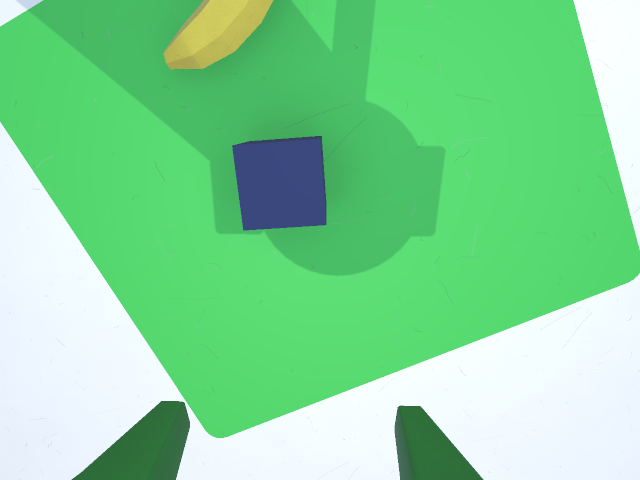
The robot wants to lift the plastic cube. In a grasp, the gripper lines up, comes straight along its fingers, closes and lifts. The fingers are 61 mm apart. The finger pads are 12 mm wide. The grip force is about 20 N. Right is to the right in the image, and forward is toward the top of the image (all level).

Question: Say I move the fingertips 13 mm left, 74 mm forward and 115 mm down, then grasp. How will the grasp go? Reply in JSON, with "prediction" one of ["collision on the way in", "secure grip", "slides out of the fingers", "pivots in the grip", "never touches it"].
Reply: {"prediction": "secure grip"}

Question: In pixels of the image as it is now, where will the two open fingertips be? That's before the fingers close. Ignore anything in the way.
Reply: [225, 136] and [343, 137]

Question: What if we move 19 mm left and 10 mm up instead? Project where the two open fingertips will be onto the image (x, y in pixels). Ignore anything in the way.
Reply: [104, 436] and [329, 441]

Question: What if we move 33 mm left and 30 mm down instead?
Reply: [125, 353] and [290, 356]

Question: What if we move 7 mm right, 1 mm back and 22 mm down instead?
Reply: [229, 370] and [406, 373]
